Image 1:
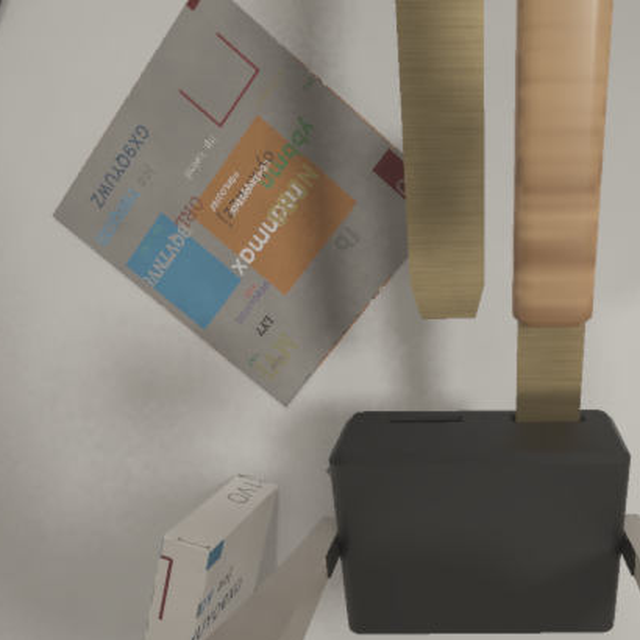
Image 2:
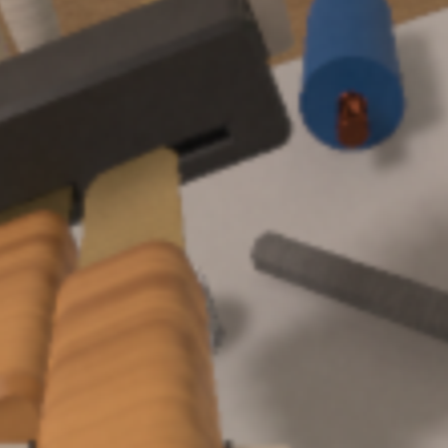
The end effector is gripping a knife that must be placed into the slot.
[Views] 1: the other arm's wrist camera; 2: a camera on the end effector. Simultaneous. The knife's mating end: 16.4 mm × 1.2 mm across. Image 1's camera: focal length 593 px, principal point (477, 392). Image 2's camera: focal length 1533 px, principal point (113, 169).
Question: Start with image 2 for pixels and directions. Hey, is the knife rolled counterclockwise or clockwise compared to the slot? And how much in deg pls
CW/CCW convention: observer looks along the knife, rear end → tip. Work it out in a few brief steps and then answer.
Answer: Across its tip, its midline runs from (100, 176) to (163, 148)
Matched to the slot, that would run from (99, 174) to (163, 150)
So it's rolled about 3° counterclockwise
Answer: counterclockwise, 3°
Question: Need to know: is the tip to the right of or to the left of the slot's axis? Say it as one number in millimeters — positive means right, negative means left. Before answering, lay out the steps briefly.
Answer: Tip at (131, 162), slot at (185, 149)
Gap along the axis ≈ 29.4 mm
Pushed straight in, it lands at (131, 120)
Its miss has a component of 52.2 px left
Scale that way ≈ 5.15 px/mm
Offset = 52.2 / 5.15 = 10.1 mm
Answer: -10.1
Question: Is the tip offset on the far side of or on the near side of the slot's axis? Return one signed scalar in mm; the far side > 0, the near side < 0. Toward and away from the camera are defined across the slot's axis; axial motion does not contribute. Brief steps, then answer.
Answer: Image 2: tip at (131, 162), slot at (185, 149)
Image 1: tip at (448, 318), slot at (424, 419)
Let g be the gap along the axis, d the offset away from image 2's camera, and s the offset to the right in image 2
s ≈ -10.1 mm
In image 2 it looks 1.1 mm out along the axis: 0.27 g + 0.96 d + 0.06 s = 1.1
In image 1 it looks 22.4 mm out along the axis: 0.91 g + 0.38 d + 0.17 s = 22.4
Solving: g = 29.2 mm, d = -6.4 mm
Answer: -6.4
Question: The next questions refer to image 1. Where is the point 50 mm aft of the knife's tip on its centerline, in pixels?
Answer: (441, 68)
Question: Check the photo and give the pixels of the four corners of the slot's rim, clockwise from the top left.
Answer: (390, 417), (458, 416), (458, 420), (389, 421)
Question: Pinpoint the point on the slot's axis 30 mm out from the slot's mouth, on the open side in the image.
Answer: (418, 305)
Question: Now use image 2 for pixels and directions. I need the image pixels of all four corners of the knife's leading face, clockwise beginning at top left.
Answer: (99, 174), (162, 147), (163, 150), (101, 177)
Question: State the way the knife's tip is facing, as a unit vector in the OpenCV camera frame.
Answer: [0.01, -0.28, 0.96]
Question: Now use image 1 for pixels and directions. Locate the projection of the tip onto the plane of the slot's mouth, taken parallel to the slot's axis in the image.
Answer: (451, 434)
